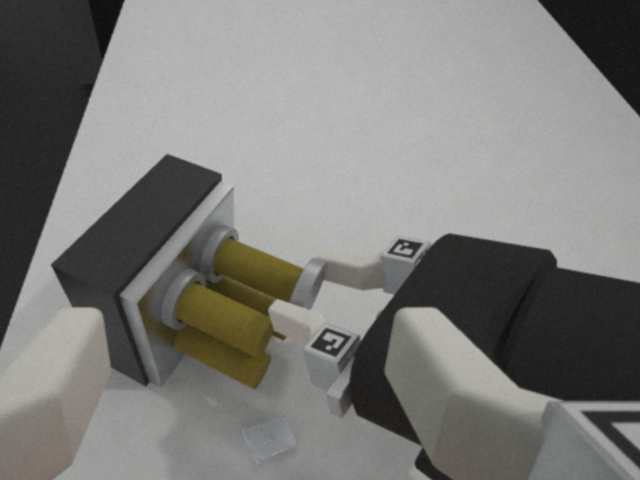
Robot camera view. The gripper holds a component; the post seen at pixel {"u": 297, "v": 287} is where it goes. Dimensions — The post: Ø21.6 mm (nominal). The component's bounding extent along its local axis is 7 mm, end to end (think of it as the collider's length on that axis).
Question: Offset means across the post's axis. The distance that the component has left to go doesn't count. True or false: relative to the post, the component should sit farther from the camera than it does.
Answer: True
